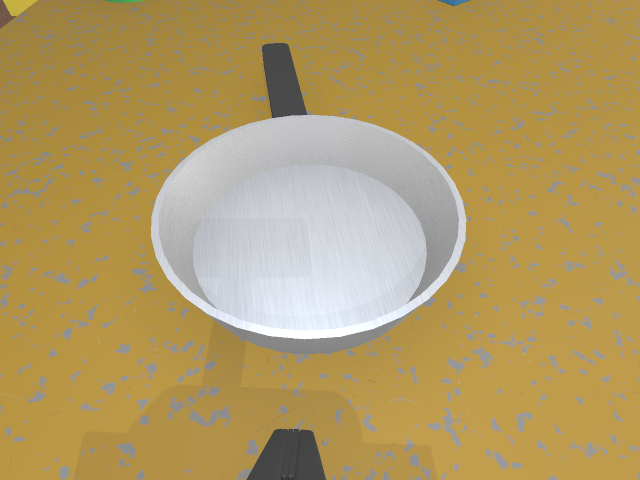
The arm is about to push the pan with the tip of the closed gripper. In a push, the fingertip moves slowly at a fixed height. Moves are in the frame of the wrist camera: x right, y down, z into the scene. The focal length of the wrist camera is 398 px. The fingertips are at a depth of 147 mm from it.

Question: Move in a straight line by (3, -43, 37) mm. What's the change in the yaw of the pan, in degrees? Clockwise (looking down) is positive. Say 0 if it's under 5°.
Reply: 0
